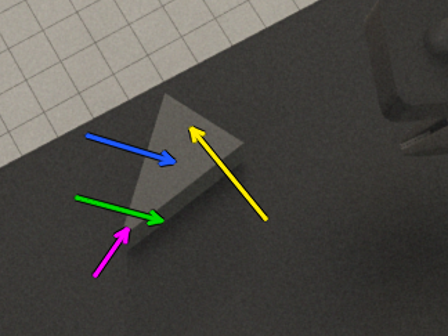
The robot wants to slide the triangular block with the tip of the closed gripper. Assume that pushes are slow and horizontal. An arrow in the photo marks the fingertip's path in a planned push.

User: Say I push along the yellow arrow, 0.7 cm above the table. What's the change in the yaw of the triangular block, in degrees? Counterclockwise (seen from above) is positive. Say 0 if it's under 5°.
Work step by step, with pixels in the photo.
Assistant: The push goes from (265, 218) to (191, 128).
In the photo, it goes mostly up.
The center of mass is at (178, 165). Projected to the push's height, it's at (179, 170).
The push's line passes right of the center of mass.
Pushing up, right of the center of mass, turns it counterclockwise.
Answer: 48
